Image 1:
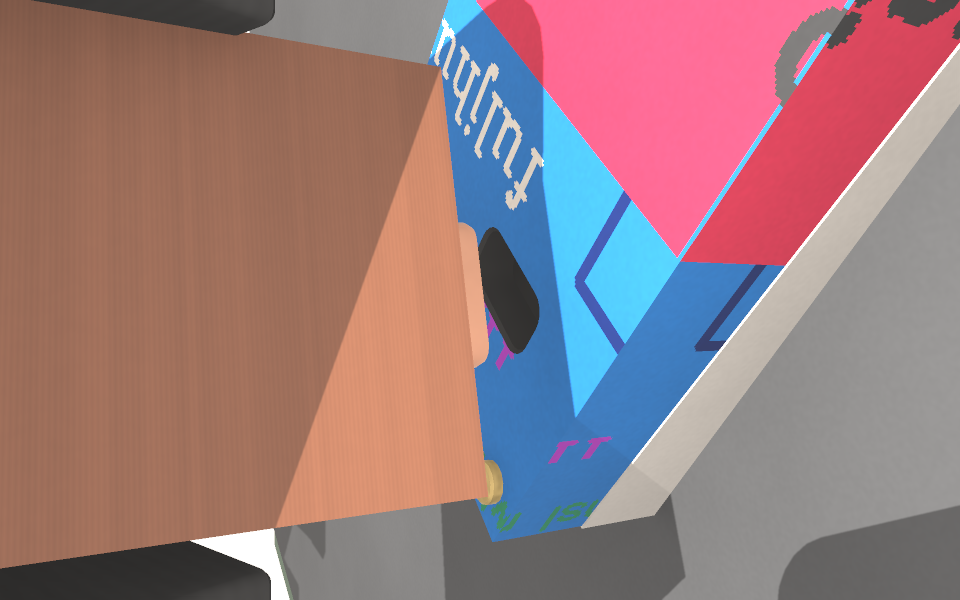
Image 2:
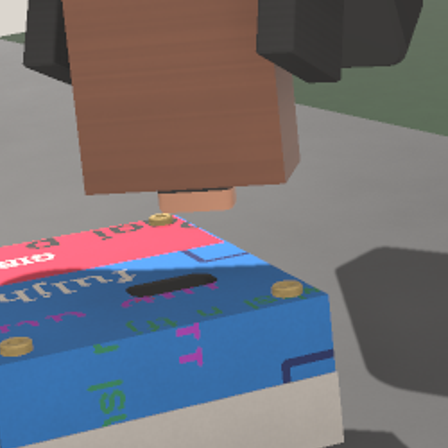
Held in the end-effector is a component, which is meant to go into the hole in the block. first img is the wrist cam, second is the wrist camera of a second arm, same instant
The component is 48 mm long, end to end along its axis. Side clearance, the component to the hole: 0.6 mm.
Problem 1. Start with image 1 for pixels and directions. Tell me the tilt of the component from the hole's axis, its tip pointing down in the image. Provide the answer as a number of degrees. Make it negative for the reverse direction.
0.0
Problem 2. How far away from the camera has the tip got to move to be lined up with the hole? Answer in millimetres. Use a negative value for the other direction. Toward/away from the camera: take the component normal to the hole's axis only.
12.5
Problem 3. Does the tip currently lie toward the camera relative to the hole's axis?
yes
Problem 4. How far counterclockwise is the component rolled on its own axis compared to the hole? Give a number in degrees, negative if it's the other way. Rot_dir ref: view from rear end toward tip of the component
-32.6
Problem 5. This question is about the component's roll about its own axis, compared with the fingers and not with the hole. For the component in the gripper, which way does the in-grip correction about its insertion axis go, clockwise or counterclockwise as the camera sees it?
clockwise
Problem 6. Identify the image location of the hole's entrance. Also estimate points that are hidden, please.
(503, 288)
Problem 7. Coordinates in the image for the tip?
(467, 297)
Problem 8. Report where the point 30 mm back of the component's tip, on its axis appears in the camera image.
(153, 295)
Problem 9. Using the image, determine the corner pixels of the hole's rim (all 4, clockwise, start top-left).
(491, 222), (542, 311), (516, 358), (470, 269)
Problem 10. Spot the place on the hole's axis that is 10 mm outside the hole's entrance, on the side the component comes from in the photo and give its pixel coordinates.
(432, 287)
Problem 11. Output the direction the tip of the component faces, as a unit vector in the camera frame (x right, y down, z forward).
[0.87, 0.01, 0.50]
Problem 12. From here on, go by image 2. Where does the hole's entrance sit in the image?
(171, 284)
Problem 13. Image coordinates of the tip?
(198, 207)
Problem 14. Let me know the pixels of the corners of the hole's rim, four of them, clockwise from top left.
(124, 288), (203, 272), (218, 281), (137, 298)
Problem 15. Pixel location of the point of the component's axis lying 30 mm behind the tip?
(182, 57)
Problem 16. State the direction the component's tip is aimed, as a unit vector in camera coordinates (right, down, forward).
[0.11, 0.98, 0.14]
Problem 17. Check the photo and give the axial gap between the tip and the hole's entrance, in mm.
11.9 mm
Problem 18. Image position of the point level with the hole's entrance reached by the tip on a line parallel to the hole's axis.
(204, 266)
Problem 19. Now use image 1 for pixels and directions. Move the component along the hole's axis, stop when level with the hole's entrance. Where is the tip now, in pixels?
(561, 297)
